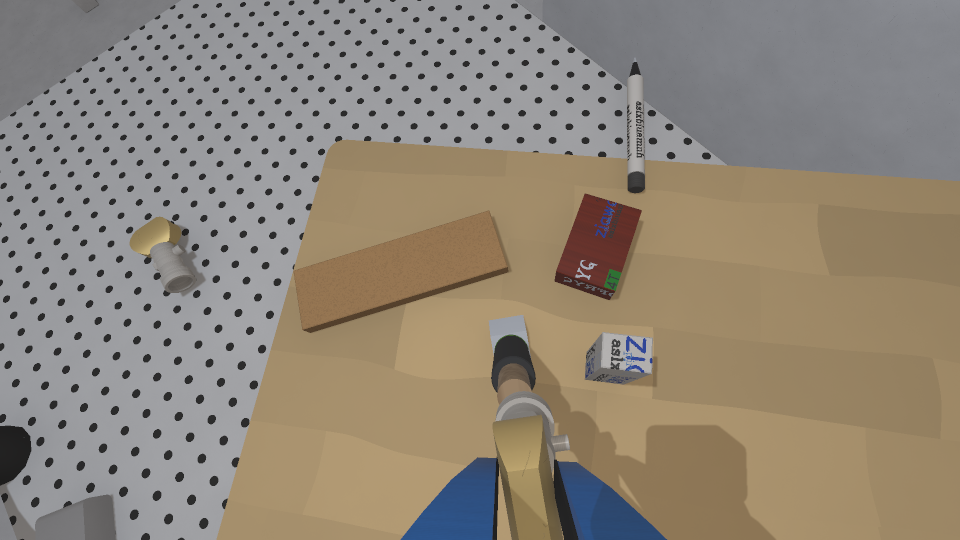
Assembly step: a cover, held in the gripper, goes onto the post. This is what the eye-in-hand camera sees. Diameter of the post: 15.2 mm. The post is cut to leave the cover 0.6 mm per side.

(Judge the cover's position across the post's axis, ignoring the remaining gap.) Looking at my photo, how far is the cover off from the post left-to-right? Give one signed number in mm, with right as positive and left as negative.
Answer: +2.8 mm
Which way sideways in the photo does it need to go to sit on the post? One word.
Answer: left
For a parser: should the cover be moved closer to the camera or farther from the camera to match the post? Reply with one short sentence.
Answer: It should be moved closer to the camera.
